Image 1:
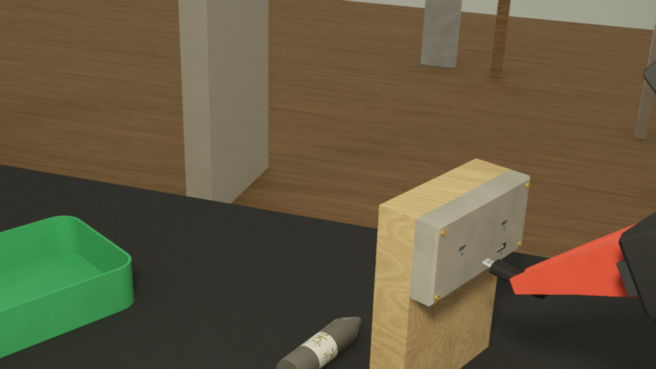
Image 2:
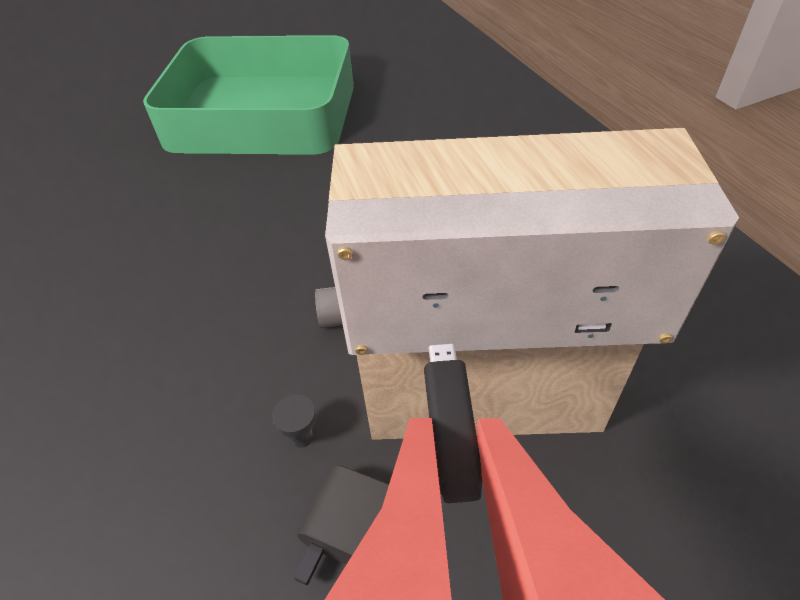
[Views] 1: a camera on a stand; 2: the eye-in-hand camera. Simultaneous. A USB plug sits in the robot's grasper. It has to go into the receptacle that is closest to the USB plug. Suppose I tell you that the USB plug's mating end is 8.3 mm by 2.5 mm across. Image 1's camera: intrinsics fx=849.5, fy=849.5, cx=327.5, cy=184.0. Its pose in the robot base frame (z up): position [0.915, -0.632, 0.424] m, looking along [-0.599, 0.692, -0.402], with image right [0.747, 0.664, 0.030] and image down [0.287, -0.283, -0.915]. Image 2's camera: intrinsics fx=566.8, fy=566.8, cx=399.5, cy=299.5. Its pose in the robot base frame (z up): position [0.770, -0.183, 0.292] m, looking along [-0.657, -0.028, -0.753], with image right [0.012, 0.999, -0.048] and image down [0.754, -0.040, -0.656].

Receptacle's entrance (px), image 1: (462, 248)
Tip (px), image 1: (484, 260)
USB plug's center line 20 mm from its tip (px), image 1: (510, 274)
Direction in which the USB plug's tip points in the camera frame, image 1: [-0.77, -0.41, 0.48]
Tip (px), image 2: (441, 345)
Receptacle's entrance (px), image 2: (435, 296)
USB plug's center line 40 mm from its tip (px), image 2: (459, 473)
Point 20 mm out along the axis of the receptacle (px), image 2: (439, 344)
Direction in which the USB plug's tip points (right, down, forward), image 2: [-0.08, -0.84, 0.53]
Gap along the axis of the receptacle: 17.9 mm
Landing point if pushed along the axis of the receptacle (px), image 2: (438, 302)
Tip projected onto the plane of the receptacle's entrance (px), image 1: (462, 252)
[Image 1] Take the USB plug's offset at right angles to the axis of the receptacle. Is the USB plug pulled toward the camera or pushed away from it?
pushed
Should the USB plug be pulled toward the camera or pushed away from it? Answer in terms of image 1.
pulled
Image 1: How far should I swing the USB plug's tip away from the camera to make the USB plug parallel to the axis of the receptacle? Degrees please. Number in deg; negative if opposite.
+8
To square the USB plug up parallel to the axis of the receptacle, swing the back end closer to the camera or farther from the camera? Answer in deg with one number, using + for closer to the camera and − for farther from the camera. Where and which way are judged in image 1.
+8
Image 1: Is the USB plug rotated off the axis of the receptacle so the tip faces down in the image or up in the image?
Up
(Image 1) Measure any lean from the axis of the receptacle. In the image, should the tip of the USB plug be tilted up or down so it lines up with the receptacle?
down
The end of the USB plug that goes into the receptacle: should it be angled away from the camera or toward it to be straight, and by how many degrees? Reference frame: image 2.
Away from the camera, 9°
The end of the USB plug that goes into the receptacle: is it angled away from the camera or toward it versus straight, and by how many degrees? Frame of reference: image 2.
Toward the camera, 9°
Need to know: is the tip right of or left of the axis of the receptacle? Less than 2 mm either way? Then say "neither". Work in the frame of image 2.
neither
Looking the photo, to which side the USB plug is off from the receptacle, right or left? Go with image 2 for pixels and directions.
Right
